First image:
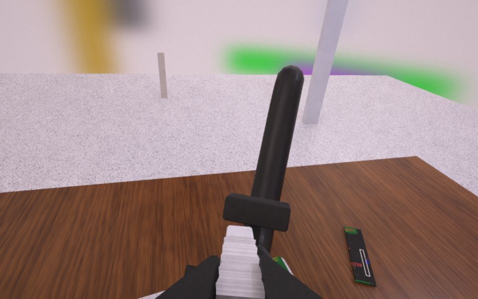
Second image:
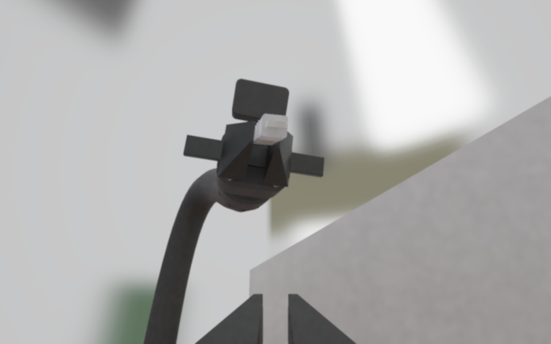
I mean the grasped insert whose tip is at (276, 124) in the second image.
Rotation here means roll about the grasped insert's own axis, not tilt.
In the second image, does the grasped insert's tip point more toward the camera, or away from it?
toward
